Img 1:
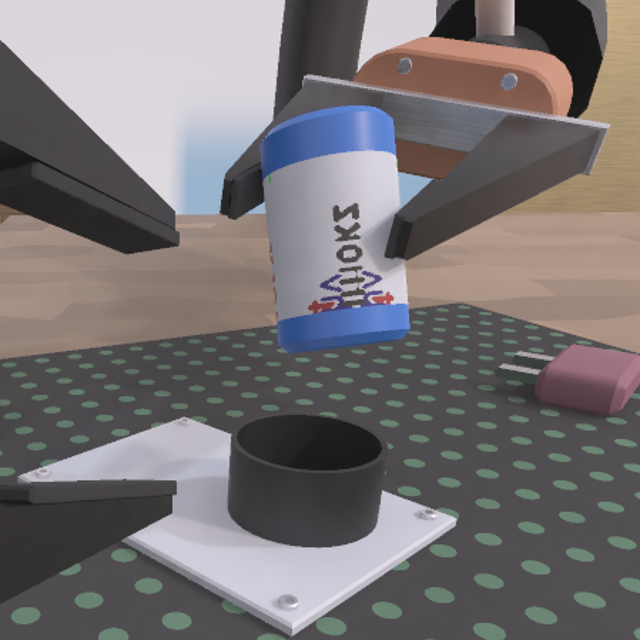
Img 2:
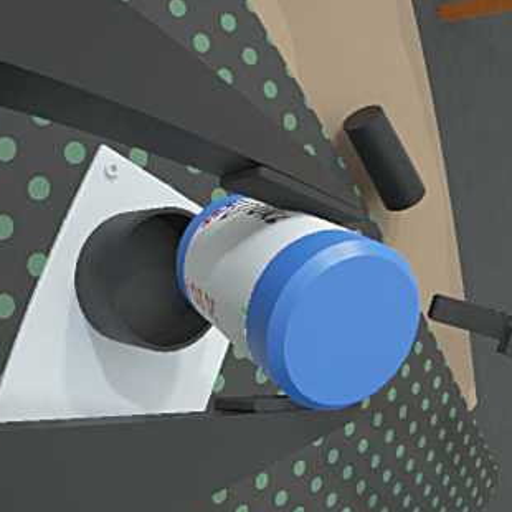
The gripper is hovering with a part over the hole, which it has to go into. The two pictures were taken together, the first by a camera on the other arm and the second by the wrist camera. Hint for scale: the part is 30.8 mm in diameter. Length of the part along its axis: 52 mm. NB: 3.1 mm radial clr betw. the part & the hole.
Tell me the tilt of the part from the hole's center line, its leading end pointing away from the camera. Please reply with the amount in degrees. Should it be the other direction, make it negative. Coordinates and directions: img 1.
-17.4
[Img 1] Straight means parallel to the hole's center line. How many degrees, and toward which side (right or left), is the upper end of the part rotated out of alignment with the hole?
11.1° to the left
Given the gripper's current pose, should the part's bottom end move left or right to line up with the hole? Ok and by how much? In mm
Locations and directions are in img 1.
Left, 6.2 mm
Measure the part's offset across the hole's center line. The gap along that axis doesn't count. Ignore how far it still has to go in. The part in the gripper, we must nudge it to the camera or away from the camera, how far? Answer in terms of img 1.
Away from the camera, 1.9 mm.
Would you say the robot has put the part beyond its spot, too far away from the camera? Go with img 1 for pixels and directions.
No
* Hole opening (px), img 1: (308, 440)
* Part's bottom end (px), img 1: (343, 346)
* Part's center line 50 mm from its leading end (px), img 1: (325, 135)
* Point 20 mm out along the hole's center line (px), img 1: (315, 367)
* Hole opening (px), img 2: (171, 279)
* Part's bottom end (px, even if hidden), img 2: (235, 257)
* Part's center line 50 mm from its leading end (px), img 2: (349, 329)
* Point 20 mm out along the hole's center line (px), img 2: (215, 282)
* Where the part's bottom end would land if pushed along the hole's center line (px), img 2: (174, 256)
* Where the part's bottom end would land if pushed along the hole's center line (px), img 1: (332, 445)
